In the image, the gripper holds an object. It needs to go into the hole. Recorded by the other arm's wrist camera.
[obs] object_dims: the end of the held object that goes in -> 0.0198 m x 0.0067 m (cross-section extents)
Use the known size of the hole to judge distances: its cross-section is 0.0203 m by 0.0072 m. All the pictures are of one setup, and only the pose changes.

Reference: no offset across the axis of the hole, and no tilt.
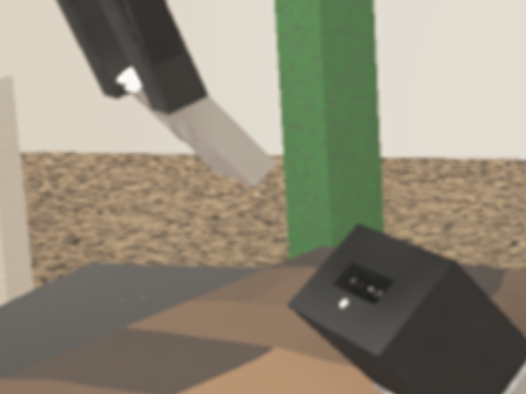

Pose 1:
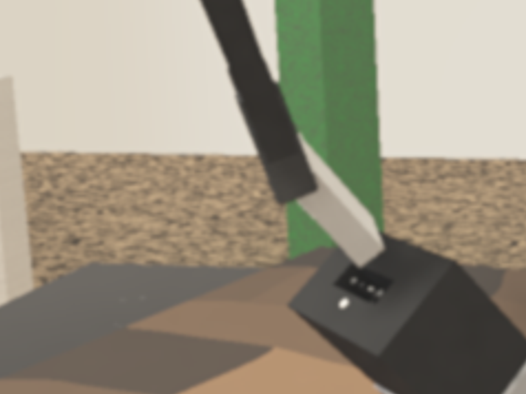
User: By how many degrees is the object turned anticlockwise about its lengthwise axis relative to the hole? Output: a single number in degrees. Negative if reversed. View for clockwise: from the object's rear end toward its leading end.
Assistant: -21.9
